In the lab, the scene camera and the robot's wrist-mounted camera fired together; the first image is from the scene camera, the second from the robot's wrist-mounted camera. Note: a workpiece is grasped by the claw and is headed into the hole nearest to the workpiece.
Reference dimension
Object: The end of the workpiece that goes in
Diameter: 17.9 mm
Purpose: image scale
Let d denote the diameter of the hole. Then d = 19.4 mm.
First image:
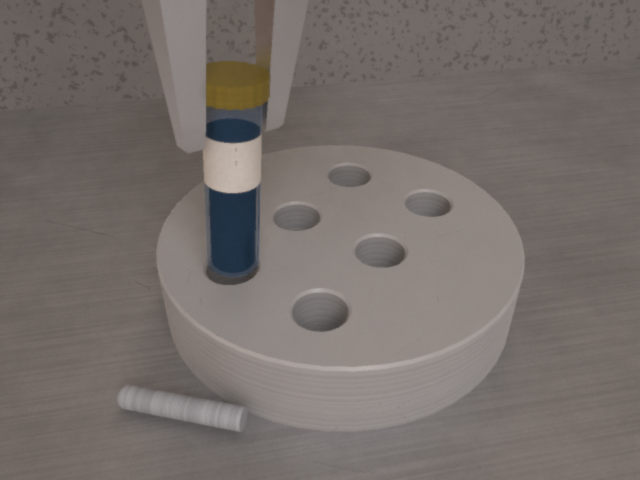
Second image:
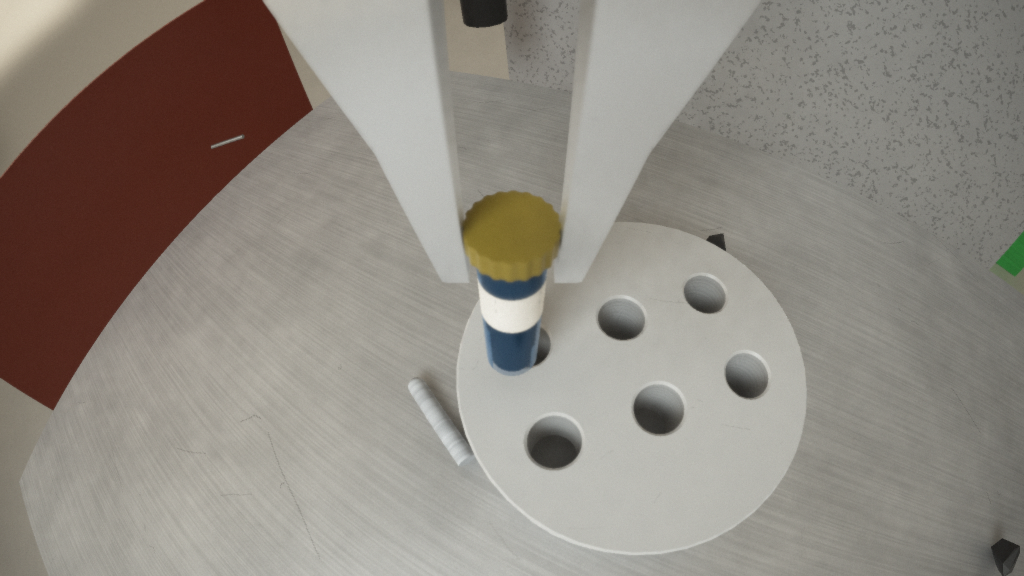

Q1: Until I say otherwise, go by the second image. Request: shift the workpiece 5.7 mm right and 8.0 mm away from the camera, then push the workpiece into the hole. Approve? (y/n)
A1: No. Tilt the workpiece's top 5° left, pivoting on its lower end. Then make that move, and push it straight in.
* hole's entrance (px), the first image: [232, 266]
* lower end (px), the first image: [233, 263]
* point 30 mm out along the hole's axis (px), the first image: [224, 198]
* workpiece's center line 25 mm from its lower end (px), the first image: [232, 201]
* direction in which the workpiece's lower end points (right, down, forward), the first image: [-0.07, 0.82, 0.56]
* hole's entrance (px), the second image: [525, 343]
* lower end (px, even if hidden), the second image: [511, 354]
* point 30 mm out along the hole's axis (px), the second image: [520, 302]
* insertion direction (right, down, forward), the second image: [0.09, 0.56, 0.82]
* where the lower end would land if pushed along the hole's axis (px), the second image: [514, 364]
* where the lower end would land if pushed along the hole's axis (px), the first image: [235, 283]
